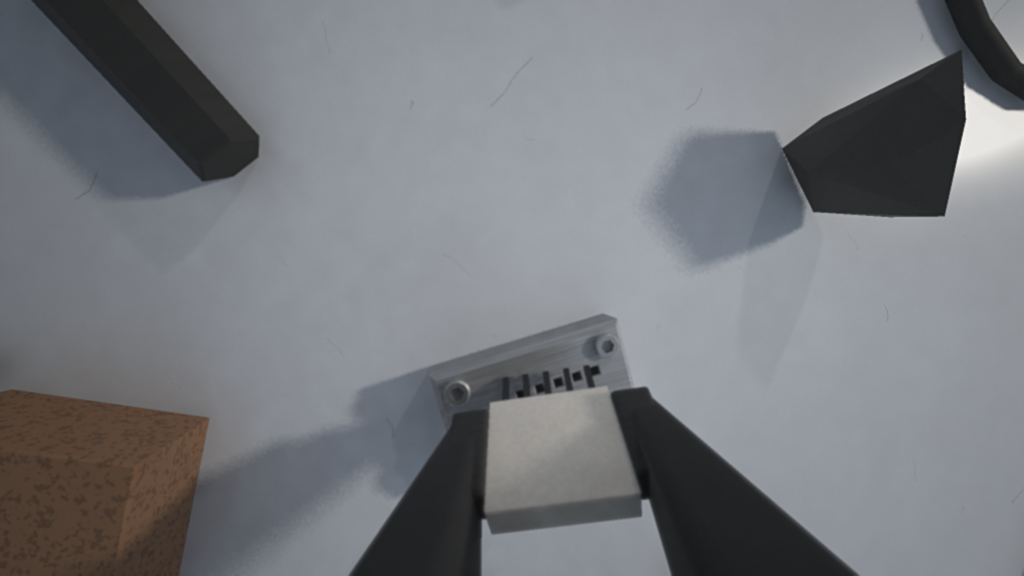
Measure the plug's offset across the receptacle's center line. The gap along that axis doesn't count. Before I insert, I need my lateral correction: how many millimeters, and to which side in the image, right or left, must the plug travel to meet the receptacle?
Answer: 4 mm, right

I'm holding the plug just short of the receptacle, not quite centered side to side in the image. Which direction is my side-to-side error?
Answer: Leftward.

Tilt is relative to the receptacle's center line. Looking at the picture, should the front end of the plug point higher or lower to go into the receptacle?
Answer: lower

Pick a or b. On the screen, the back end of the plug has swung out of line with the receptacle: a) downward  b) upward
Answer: a

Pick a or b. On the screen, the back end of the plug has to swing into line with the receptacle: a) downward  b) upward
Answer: b

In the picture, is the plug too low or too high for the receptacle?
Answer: It's too high in the picture.

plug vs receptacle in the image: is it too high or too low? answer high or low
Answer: high

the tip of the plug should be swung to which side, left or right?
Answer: left

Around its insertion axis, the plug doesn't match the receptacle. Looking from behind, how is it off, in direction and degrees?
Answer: Clockwise by 3°

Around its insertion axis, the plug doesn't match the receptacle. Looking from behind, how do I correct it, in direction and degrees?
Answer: Counter-clockwise by 3°

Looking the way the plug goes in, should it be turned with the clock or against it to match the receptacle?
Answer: Against it
